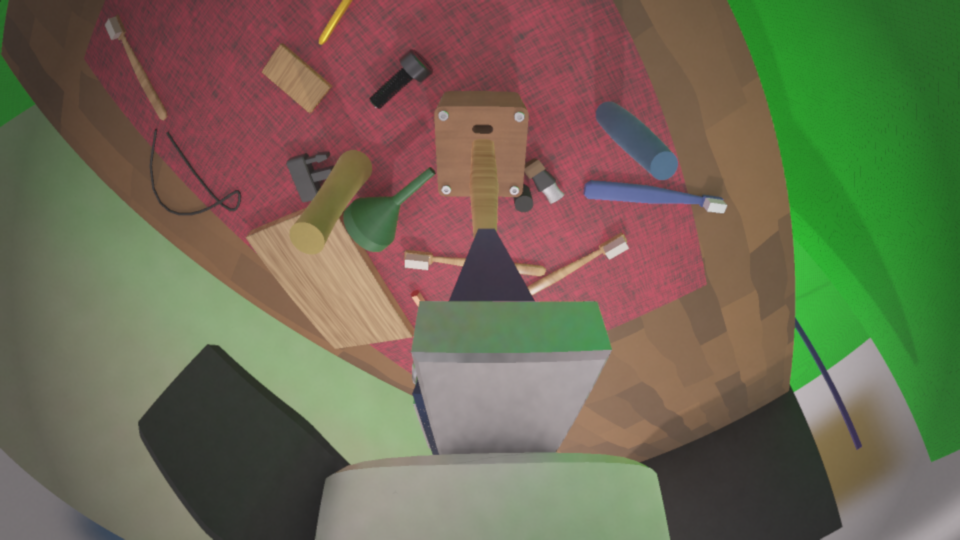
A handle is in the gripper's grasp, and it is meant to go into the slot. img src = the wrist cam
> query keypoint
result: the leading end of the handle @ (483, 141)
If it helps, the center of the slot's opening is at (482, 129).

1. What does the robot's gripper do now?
It's lined up and straight, so slide it straight in.
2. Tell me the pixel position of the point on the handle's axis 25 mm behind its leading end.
(483, 159)
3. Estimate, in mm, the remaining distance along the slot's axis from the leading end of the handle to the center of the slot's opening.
22.5 mm
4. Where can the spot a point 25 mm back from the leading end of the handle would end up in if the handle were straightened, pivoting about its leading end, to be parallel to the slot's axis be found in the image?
(483, 159)
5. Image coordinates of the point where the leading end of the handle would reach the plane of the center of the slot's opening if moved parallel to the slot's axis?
(482, 129)
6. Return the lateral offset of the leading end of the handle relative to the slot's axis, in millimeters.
0.0 mm
